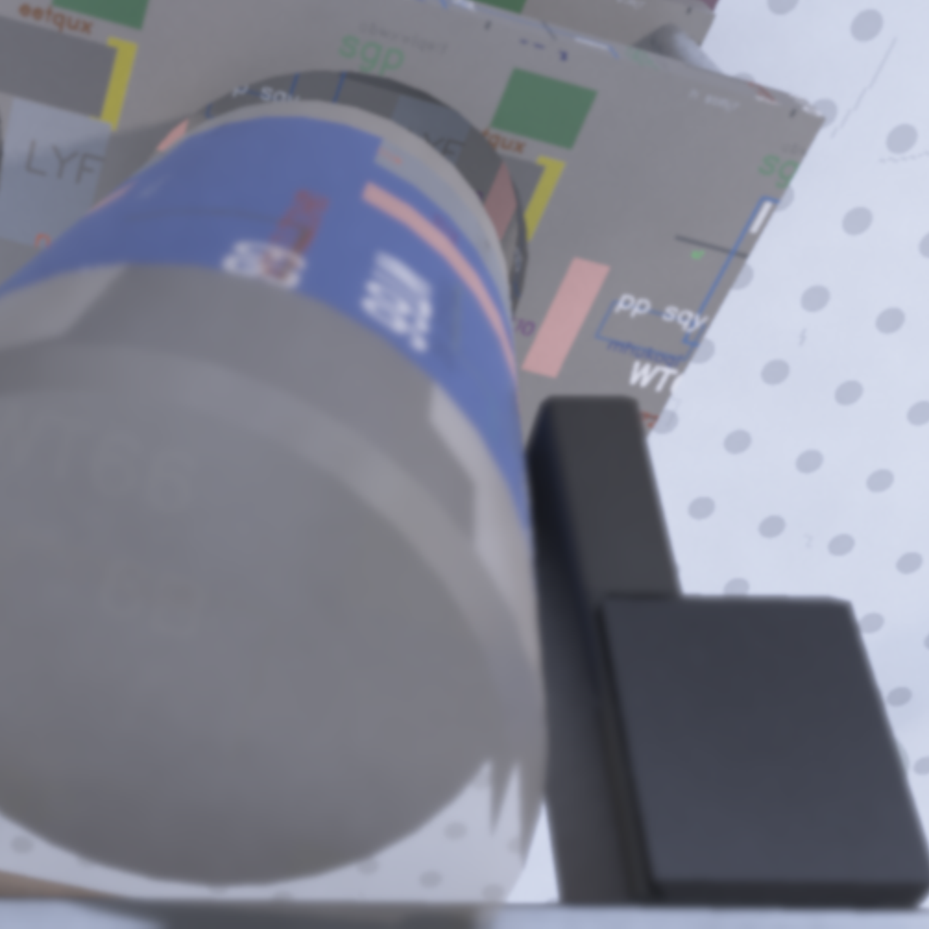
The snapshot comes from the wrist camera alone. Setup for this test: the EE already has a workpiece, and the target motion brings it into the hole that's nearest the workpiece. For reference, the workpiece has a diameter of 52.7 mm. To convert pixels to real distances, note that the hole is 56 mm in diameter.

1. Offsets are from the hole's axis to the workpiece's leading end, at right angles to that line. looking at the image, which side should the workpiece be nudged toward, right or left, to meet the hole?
right
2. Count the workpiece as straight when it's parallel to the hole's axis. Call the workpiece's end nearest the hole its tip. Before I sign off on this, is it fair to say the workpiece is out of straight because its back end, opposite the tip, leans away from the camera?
No
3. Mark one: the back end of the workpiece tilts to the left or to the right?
left
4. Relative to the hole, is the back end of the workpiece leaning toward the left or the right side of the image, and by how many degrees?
Toward the left side, 8 degrees
